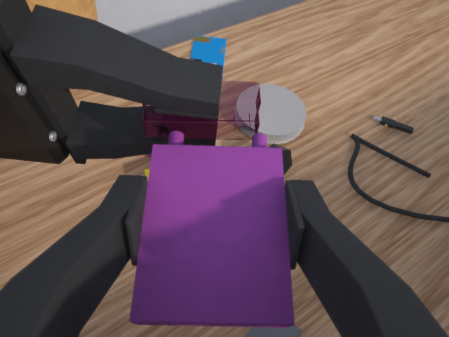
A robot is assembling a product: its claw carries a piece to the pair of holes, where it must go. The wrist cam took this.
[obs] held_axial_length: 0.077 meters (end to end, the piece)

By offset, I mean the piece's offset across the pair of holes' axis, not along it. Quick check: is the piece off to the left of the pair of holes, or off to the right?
It's off to the right.

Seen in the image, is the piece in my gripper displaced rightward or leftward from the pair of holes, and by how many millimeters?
Rightward, 7.3 mm

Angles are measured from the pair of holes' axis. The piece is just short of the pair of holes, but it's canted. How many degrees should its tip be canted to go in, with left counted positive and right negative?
+2°

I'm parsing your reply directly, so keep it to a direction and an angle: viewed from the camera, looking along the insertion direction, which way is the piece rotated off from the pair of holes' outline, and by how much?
counterclockwise 2°

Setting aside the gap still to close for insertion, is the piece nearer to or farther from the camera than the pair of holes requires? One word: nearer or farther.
farther

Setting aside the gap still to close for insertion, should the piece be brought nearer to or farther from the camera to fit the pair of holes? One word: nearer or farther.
nearer

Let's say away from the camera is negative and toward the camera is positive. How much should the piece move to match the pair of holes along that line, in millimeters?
+1.3 mm
